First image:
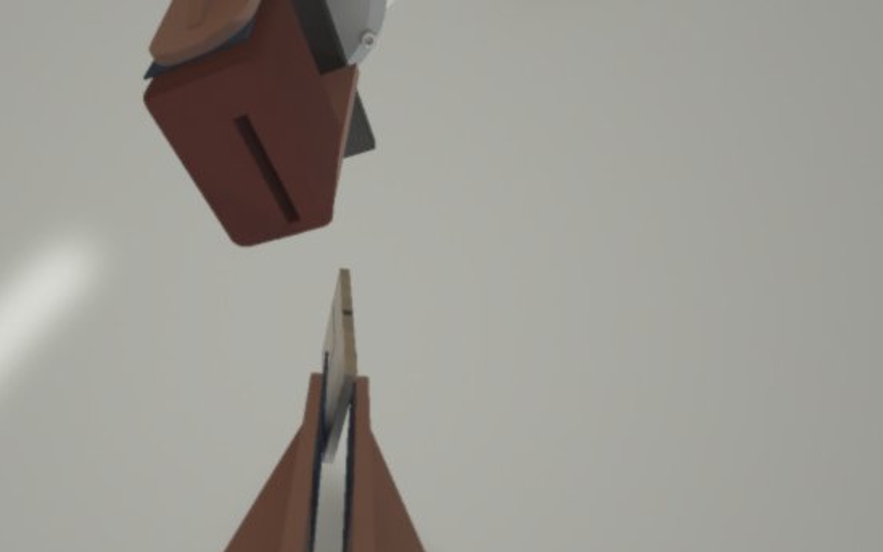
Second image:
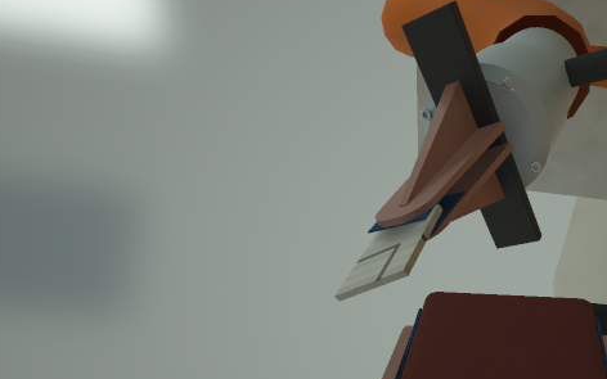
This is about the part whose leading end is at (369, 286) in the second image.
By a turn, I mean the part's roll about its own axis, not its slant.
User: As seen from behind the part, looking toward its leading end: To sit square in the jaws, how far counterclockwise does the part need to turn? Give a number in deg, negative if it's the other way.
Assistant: +7
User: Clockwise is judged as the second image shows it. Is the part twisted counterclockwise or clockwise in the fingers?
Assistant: counterclockwise
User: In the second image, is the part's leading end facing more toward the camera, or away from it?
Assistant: toward
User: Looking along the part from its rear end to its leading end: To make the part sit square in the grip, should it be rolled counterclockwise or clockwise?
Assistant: counterclockwise
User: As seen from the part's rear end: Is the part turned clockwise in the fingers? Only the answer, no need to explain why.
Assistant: yes
